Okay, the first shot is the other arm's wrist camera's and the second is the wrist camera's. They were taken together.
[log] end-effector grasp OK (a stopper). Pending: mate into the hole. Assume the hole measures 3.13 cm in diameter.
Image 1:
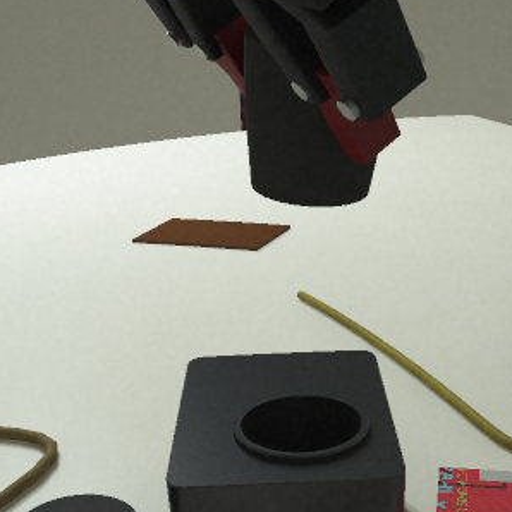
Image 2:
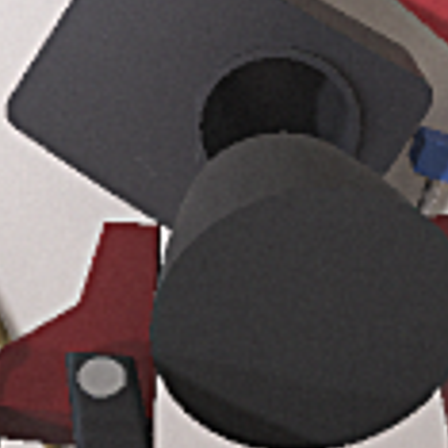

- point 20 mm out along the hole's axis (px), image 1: (299, 350)
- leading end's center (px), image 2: (278, 221)
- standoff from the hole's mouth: 61.9 mm
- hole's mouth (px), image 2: (275, 128)
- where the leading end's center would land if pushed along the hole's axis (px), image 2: (293, 119)
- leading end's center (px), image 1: (310, 186)
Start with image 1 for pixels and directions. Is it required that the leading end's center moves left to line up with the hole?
yes
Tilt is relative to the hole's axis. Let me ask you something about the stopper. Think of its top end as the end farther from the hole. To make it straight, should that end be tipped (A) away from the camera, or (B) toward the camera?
A
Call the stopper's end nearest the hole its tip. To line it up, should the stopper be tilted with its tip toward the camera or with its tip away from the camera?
Tilt it 7° with its tip toward the camera.
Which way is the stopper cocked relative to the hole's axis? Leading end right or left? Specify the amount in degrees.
5° left
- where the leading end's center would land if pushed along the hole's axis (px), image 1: (316, 425)
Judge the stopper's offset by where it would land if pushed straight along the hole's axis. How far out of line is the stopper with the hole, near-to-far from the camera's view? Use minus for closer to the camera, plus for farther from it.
-1.9 mm
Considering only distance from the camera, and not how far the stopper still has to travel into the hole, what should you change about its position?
Move it farther from the camera
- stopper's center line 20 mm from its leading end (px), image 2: (296, 276)
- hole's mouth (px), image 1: (301, 422)
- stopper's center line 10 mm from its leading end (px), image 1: (313, 144)
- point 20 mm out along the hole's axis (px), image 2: (269, 154)
